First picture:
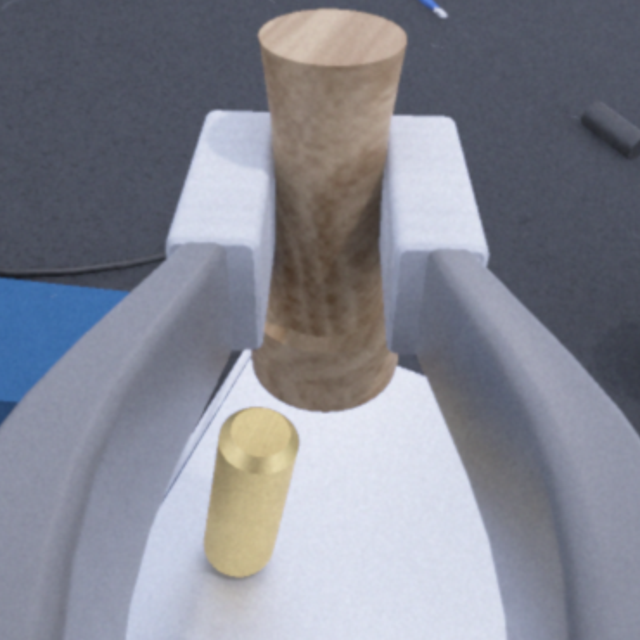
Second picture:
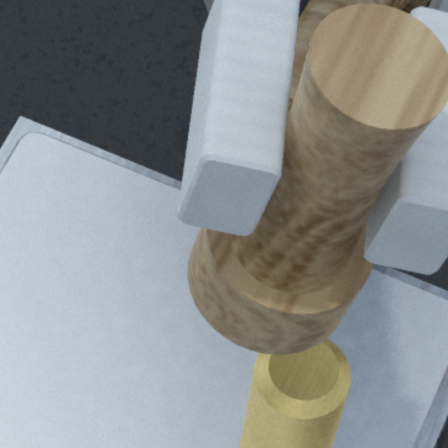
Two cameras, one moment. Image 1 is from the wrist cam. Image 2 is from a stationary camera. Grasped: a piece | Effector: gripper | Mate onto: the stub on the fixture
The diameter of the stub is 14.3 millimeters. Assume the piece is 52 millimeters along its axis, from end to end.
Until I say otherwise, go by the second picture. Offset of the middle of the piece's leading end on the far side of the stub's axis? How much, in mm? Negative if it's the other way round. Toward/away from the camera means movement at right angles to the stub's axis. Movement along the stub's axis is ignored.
1
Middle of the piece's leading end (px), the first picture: x=324, y=356
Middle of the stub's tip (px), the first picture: x=260, y=431
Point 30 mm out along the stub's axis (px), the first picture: x=285, y=304
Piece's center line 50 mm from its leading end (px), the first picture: x=332, y=51
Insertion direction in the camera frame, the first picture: [-0.18, 0.80, 0.58]
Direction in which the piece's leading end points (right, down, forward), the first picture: [-0.02, 0.81, 0.59]
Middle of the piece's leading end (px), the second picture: x=268, y=280
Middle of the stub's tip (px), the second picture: x=303, y=368
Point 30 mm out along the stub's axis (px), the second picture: x=328, y=266
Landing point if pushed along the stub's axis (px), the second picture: x=254, y=353
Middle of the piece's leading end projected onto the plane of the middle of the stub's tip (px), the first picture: x=302, y=444
